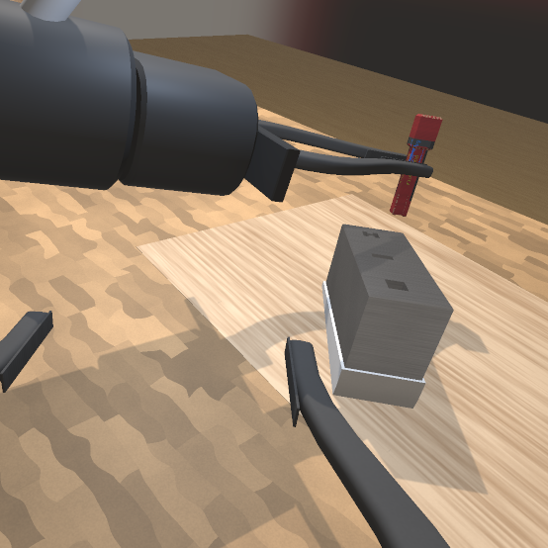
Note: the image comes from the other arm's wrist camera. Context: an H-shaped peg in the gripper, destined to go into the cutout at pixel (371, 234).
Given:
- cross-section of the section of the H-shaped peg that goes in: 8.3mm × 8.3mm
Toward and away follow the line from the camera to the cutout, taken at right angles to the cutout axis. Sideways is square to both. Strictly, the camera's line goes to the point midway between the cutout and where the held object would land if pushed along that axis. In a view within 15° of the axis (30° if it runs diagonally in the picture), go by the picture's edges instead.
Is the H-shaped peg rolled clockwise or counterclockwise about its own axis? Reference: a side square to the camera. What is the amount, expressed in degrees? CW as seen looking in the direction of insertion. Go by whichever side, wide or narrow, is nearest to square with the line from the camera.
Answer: Hard to tell from this view: probably between 11° clockwise and 21° counterclockwise. A closer look or another angle would help.
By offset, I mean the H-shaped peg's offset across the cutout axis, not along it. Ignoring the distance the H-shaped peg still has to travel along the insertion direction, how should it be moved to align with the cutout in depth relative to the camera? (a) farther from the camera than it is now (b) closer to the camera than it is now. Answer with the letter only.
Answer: b
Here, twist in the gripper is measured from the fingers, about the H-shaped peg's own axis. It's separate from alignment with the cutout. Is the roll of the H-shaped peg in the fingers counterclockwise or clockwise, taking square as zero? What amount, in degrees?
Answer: Unclear from this view: somewhere between 37° clockwise and 4° clockwise. A closer look or another angle would help.
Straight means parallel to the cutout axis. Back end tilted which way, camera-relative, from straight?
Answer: Away from the camera.
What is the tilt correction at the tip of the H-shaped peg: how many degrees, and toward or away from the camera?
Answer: 5° away from the camera
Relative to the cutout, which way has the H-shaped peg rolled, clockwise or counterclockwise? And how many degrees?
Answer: Hard to tell from this view: somewhere between 30° clockwise and 3° counterclockwise. A closer look or another angle would help.
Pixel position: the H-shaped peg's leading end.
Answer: (397, 214)
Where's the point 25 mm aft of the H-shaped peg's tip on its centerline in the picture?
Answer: (411, 172)
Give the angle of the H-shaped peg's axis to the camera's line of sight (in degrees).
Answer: 80
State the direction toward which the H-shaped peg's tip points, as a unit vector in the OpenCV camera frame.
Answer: [-0.14, 0.88, 0.45]
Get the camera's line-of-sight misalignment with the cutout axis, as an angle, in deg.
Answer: 72
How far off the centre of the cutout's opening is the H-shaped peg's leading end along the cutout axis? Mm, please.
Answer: 2.6 mm
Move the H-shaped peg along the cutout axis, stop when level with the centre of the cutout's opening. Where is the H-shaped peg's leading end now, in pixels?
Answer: (396, 218)
